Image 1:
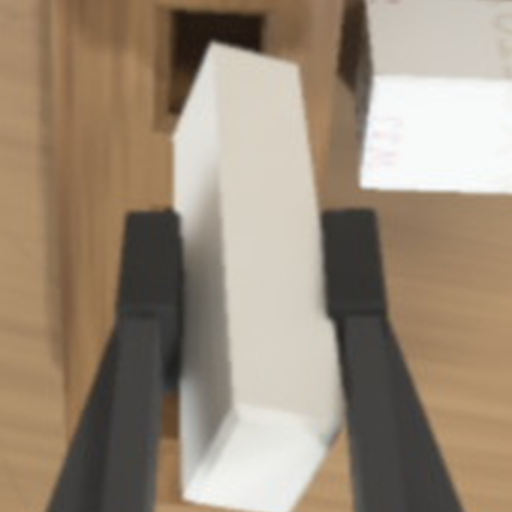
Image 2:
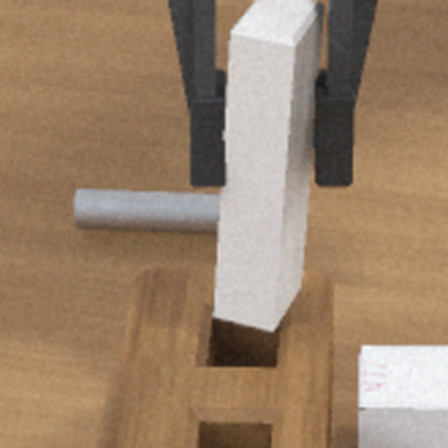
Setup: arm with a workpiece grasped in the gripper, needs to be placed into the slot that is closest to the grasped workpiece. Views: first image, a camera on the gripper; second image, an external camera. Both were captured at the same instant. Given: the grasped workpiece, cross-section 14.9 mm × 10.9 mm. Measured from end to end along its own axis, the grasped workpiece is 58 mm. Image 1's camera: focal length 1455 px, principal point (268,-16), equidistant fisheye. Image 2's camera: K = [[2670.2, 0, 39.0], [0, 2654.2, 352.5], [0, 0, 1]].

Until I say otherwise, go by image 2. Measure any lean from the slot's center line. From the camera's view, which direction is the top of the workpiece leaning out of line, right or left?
Right
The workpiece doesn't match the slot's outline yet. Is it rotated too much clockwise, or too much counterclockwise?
It's rotated too much clockwise.
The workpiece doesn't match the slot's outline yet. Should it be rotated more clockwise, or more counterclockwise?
It should be rotated more counterclockwise.
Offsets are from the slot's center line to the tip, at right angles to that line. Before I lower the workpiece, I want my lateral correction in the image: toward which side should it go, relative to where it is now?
The left.
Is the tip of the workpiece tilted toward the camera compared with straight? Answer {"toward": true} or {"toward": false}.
{"toward": false}
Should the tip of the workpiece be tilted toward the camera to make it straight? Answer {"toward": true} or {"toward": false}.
{"toward": true}
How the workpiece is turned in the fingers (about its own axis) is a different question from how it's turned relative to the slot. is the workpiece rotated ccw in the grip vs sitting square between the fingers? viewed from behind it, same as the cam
no
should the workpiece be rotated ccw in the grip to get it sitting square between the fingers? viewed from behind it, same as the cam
yes
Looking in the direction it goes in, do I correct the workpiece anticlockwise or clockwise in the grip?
anticlockwise
